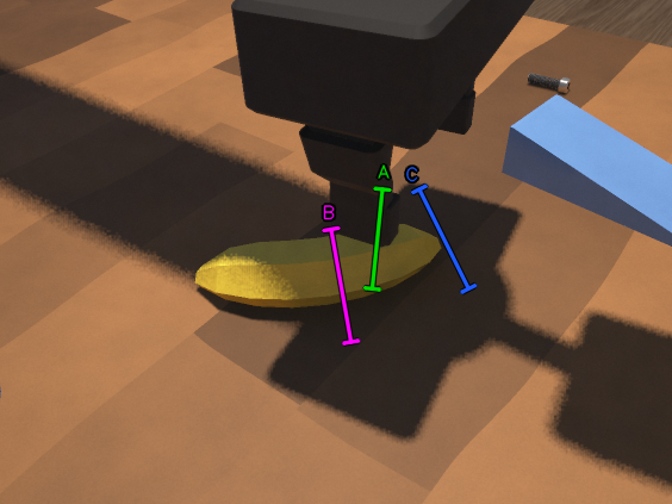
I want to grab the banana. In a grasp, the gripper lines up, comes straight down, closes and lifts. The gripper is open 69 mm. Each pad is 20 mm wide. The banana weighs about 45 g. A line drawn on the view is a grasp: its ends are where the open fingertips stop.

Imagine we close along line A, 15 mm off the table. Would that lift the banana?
No.
